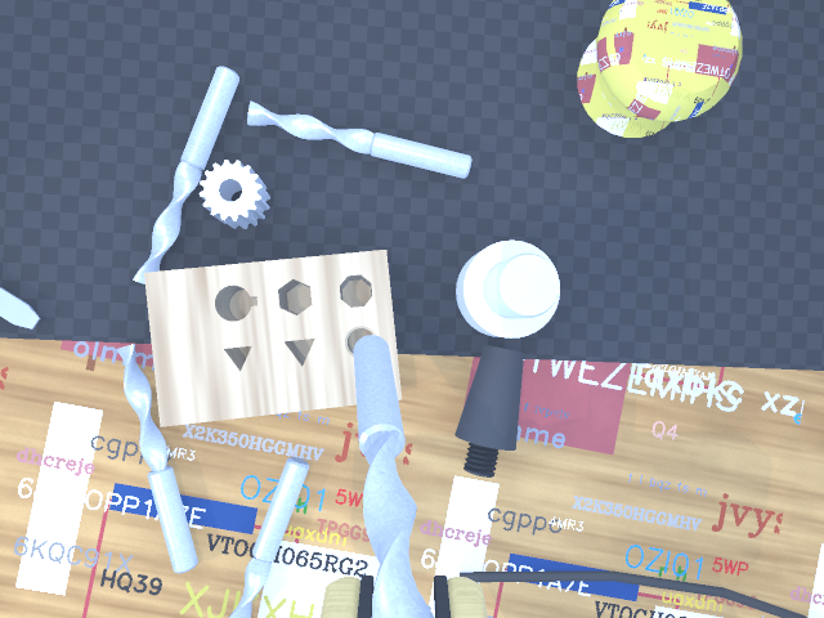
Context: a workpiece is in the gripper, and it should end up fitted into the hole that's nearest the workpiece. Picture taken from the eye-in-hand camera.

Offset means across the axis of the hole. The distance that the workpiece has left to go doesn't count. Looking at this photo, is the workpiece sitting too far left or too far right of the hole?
It's sitting too far right.

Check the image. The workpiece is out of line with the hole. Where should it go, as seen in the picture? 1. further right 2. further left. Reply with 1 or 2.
2

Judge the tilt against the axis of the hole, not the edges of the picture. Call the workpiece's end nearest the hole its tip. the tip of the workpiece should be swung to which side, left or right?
right

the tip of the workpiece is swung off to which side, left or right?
left

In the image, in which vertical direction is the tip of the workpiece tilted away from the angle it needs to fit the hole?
Up

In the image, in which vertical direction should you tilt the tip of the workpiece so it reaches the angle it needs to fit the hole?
Down

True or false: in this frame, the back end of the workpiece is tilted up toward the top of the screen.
False
